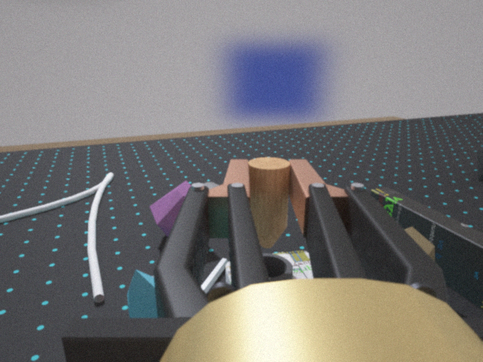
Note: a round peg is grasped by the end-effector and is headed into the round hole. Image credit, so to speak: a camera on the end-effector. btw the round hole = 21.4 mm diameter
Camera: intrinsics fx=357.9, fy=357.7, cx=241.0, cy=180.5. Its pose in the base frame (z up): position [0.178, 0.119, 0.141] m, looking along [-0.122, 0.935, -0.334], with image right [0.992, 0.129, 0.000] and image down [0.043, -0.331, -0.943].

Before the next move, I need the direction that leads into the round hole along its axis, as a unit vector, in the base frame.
[0.00, 0.00, -1.00]
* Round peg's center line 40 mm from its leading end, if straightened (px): (268, 175)
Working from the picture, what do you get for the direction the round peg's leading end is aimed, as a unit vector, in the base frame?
[0.00, 0.00, -1.00]
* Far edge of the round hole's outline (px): (267, 256)
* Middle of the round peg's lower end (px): (266, 245)
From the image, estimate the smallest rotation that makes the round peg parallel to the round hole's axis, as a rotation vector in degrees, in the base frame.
[0, 0, 0]
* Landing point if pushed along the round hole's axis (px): (266, 265)
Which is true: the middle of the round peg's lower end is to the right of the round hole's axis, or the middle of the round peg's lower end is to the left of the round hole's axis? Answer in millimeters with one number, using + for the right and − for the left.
-1
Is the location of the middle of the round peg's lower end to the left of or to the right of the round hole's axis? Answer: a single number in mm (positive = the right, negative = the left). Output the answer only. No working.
-1
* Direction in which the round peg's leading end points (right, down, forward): [0.00, 0.94, 0.33]
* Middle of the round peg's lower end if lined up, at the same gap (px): (268, 245)
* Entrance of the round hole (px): (267, 266)
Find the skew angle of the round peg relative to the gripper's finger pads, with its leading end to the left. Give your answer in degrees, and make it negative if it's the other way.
0.0
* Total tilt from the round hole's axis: 0.0 degrees
